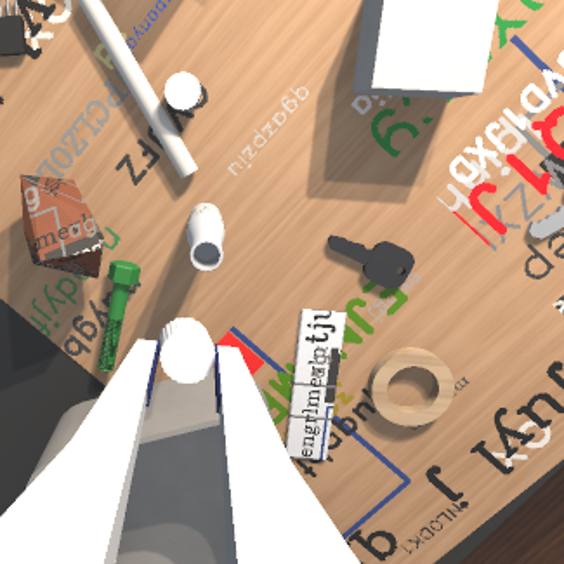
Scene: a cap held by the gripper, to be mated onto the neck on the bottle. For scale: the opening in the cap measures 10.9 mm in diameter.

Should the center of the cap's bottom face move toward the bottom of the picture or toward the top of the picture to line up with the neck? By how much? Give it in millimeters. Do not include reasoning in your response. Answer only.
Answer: 22.5 mm up
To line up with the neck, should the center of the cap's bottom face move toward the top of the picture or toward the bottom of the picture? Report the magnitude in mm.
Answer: 22.5 mm up
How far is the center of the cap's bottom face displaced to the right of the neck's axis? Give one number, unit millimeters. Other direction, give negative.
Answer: -6.0
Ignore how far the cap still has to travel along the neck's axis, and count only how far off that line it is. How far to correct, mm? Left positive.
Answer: -6.0 mm
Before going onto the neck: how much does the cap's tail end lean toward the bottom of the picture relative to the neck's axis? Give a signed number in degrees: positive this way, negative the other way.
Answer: -5
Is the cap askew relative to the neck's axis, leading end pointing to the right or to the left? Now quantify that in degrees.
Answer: 5° left
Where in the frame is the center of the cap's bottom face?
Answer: (184, 342)
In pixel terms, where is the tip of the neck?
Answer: (206, 255)
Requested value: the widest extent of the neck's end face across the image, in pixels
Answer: 33
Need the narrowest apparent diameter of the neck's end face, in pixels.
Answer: 32
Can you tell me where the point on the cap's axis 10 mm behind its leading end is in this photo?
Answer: (186, 351)
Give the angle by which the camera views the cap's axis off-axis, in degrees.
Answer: 14
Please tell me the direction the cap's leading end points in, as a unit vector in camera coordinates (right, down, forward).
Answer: [0.00, -0.14, 0.99]
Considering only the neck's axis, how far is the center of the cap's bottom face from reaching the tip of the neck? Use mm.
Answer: Hard to tell from nearly end-on: probably 8 to 28 mm. A look from the side would settle it.
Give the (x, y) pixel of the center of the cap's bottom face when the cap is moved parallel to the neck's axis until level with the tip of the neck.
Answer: (185, 324)
